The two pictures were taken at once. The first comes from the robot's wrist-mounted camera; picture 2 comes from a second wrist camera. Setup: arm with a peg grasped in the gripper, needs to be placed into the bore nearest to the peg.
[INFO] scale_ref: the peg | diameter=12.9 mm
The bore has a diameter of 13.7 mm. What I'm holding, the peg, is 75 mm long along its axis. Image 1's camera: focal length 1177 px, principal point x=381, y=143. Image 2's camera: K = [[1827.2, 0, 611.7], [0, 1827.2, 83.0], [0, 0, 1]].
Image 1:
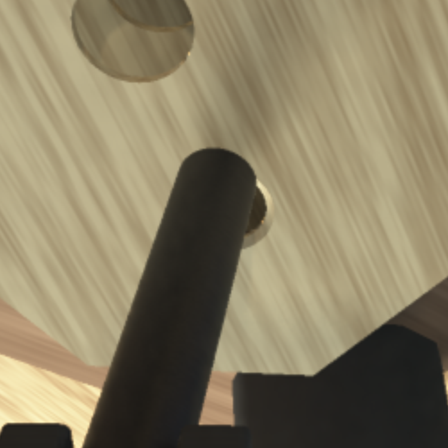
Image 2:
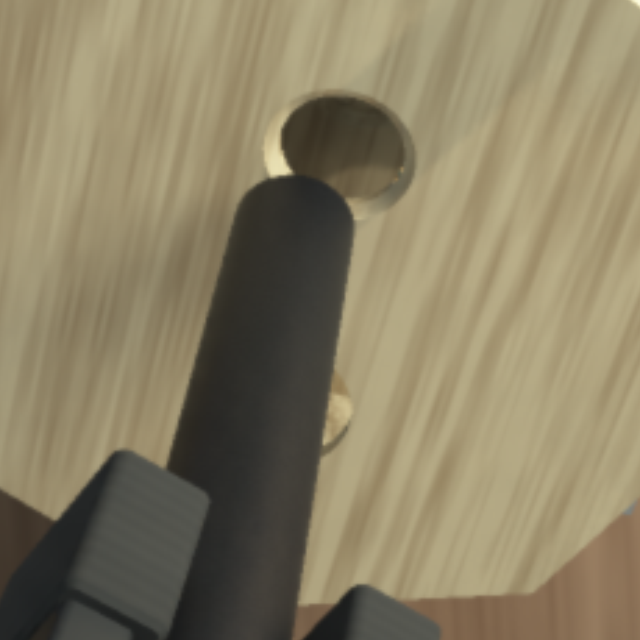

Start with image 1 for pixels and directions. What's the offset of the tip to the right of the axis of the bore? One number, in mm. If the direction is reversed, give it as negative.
-2.5
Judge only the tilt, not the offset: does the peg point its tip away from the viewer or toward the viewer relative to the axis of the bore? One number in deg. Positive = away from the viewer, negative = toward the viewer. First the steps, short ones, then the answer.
If it were straight, the peg would be seen about 31° from end-on
It's seen about 36° from end-on
Its tail end leans 36 - 31 = 5° away from the viewer, so its tip points toward the viewer
So: -5
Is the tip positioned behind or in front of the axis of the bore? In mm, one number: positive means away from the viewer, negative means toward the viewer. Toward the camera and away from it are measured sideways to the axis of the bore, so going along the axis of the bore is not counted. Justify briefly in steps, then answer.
Image 1: tip at x=219, y=174, bore at x=225, y=210
Image 2: tip at x=296, y=218, bore at x=339, y=156
Let g be the gap along the axis, d the offset away from image 1's camera, and s the offset to the right in image 1
s ≈ -2.5 mm
In image 1 it looks -5.4 mm out along the axis: 0.54 g + 0.84 d + 0.01 s = -5.4
In image 2 it looks 7.7 mm out along the axis: 0.53 g - 0.68 d - 0.5 s = 7.7
Solving: g = 2.2 mm, d = -7.8 mm
So: -7.8
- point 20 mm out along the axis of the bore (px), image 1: x=207, y=278
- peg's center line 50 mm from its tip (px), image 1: x=154, y=394
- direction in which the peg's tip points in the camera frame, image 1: [0.05, -0.54, 0.84]
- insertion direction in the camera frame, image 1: [0.02, -0.48, 0.88]
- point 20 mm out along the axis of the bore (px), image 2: x=308, y=260
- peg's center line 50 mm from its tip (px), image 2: x=232, y=520
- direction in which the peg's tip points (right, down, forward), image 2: [-0.05, -0.44, 0.90]
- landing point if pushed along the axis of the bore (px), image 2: x=299, y=207
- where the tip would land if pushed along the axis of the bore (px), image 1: x=221, y=167
